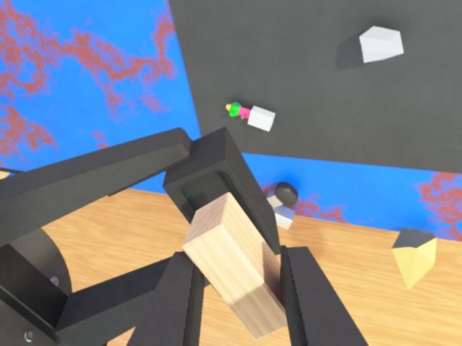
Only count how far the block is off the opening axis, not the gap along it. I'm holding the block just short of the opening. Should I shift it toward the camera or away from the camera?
I should shift it away from the camera.
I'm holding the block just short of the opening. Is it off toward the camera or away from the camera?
It's off toward the camera.
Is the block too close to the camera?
Yes.
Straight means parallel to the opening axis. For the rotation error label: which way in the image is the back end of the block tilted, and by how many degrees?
Left, 5.6°
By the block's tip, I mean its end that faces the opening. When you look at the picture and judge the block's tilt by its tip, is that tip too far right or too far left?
The tip is too far right.
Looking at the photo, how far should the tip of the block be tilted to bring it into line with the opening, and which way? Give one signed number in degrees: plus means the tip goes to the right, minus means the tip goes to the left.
-5.6°
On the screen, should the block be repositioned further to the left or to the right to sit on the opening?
It should be repositioned further to the left.
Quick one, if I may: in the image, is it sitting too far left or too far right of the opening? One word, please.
right
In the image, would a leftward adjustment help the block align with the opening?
Yes
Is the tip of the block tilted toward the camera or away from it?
away
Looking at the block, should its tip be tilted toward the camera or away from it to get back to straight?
toward
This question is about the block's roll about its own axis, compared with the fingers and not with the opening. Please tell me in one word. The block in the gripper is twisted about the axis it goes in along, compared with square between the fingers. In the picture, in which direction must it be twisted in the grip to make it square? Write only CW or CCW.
CW
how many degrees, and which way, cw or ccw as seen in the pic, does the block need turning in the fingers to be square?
31.6° cw
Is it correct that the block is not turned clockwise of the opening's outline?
Yes
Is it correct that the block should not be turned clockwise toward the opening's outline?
No
